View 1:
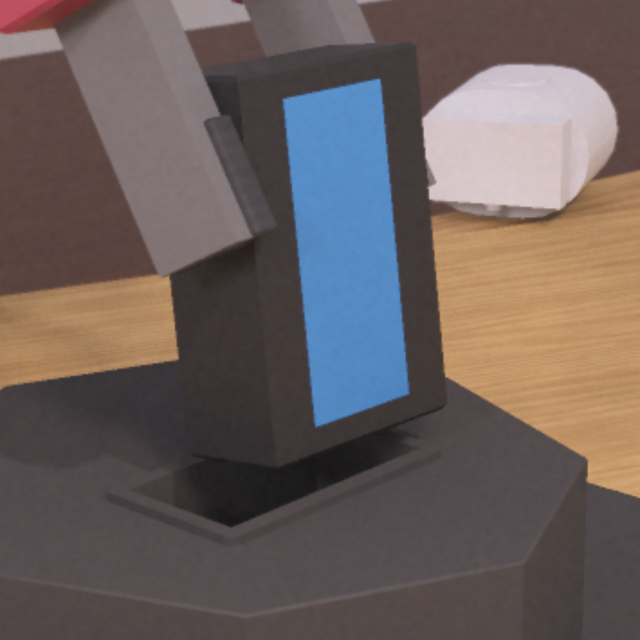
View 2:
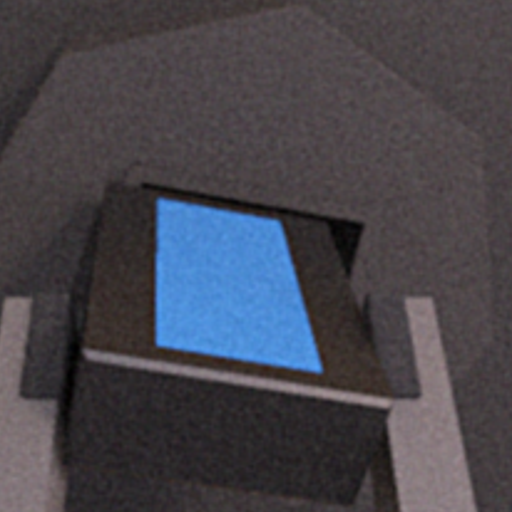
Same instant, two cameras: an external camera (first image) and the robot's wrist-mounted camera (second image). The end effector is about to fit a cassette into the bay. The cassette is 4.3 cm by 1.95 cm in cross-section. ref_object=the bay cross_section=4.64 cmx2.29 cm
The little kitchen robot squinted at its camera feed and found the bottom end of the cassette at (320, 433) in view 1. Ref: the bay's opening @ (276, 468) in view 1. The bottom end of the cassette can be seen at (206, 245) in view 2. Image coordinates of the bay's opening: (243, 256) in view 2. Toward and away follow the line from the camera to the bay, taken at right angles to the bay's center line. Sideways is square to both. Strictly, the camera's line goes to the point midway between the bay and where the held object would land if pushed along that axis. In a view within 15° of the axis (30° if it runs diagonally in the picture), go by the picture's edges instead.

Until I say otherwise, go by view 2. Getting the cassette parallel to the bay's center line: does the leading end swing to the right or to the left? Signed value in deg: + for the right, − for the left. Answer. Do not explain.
-5

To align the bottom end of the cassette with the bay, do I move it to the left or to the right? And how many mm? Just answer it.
6.0 mm right

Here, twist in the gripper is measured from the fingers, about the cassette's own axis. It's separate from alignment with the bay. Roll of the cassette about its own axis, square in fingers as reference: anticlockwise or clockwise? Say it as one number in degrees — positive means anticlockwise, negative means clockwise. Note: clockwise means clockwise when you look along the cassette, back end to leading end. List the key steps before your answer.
Across its leading end, its midline runs from (103, 226) to (307, 263)
Square in the fingers, that would run from (101, 247) to (310, 244)
So it's rolled about 12° clockwise
=> -12

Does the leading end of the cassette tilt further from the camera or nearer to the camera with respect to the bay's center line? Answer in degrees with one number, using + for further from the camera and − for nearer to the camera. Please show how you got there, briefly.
Leading end at (206, 245)
50 mm back along its center line: (221, 384)
If it were straight, that would be at (239, 346)
The difference has a component of 31.4 px further from the camera
At about 6.04 px/mm, that's 31.4 / 6.04 = 5.2 mm
Its back end leans asin(5.2 / 50) = 6° that way, so its leading end points nearer to the camera
=> -6

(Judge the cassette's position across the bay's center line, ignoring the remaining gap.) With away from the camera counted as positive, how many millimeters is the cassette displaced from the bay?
-6.4 mm

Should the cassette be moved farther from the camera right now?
Yes

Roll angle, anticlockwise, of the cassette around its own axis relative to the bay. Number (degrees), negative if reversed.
0
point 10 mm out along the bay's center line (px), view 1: (276, 412)
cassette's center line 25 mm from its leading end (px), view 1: (306, 287)
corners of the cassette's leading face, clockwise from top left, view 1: (196, 457), (359, 399), (440, 409), (276, 470)
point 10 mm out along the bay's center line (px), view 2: (249, 272)
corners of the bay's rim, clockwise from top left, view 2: (141, 181), (365, 222), (336, 325), (121, 289)
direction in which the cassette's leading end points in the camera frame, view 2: [-0.03, -0.52, 0.86]
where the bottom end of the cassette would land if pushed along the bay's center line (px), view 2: (204, 239)
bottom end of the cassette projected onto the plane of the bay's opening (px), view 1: (320, 458)

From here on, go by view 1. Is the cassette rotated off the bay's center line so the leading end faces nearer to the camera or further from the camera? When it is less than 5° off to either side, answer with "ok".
nearer

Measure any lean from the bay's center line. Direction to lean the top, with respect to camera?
Toward the camera.
